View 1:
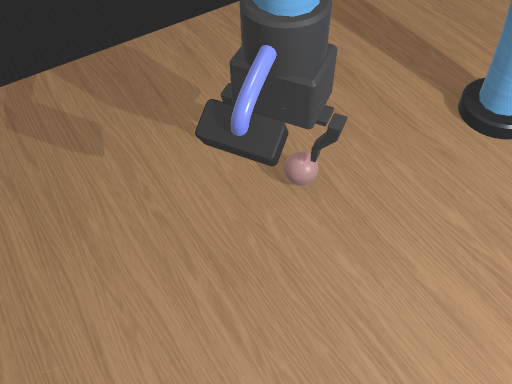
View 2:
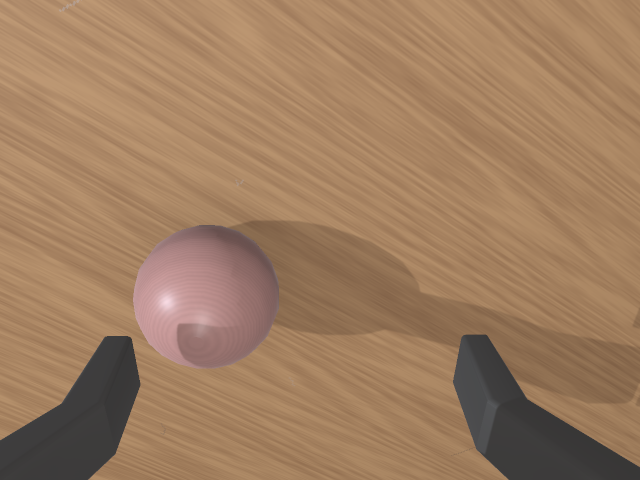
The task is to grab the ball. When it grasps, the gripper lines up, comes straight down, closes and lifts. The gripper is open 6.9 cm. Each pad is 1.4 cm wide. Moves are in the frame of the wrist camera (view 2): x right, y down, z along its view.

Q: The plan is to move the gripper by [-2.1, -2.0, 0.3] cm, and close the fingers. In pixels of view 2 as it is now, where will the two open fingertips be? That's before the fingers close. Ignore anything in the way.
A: [46, 265] and [360, 265]

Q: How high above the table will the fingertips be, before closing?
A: 3.1 cm

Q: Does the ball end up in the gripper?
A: No
